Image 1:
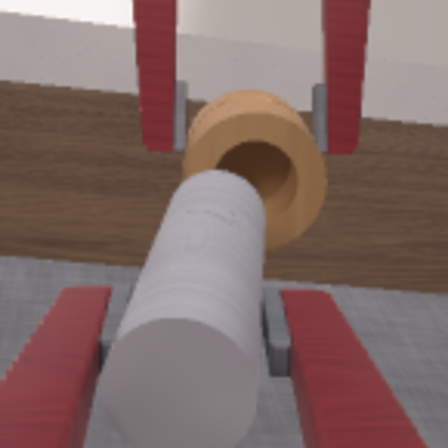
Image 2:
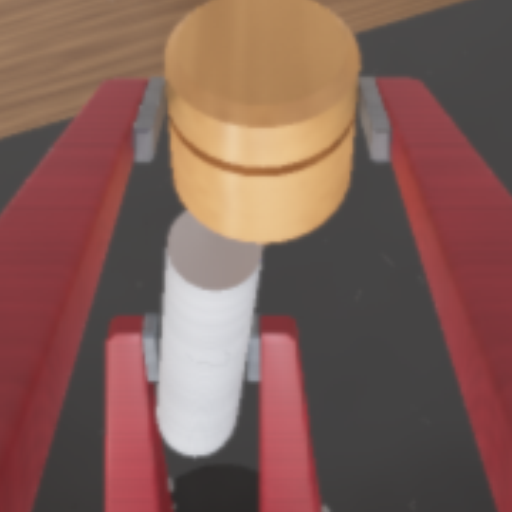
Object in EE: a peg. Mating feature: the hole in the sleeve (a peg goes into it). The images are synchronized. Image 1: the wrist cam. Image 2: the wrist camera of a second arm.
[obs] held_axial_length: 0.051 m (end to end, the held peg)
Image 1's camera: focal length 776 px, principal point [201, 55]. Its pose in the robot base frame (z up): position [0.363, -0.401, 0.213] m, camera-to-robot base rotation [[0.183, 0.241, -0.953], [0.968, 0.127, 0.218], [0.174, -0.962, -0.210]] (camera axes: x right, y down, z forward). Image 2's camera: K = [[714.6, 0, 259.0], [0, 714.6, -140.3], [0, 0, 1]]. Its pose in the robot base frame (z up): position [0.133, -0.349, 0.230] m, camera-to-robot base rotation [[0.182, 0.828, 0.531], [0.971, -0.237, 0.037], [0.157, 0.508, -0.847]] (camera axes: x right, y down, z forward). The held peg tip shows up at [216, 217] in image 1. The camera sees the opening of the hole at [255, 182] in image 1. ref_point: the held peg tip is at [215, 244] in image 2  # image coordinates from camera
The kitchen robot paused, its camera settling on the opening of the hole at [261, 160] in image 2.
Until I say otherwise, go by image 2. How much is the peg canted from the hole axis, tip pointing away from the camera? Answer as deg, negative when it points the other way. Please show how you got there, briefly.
Tip at [215, 244]
50 mm back along its center line: [197, 406]
If it were straight, that would be at [222, 404]
The difference has a component of 0.6 px closer to the camera
At about 5.7 px/mm, that's 0.6 / 5.7 = 0.1 mm
Its rear end leans asin(0.1 / 50) = 0° that way
Answer: 0

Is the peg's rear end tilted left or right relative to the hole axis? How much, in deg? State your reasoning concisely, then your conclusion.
Tip at [215, 244]
50 mm back along its center line: [197, 406]
If it were straight, that would be at [222, 404]
The difference has a component of 24.9 px left
At about 5.03 px/mm, that's 24.9 / 5.03 = 5.0 mm
Its rear end leans asin(5.0 / 50) = 6° that way, so its tip points right
Answer: Left, 6 degrees
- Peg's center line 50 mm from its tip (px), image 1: [179, 388]
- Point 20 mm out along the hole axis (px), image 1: [263, 220]
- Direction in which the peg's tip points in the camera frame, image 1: [0.10, -0.14, 0.99]
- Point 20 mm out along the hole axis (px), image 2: [261, 243]
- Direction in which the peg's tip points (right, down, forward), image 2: [0.10, -0.89, -0.45]
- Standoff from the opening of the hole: 19.7 mm
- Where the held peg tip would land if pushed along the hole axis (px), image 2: [211, 162]
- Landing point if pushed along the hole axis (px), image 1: [214, 180]

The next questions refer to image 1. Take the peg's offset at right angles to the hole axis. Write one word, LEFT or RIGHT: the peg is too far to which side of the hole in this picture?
LEFT

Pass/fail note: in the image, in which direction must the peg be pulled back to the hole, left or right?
Right
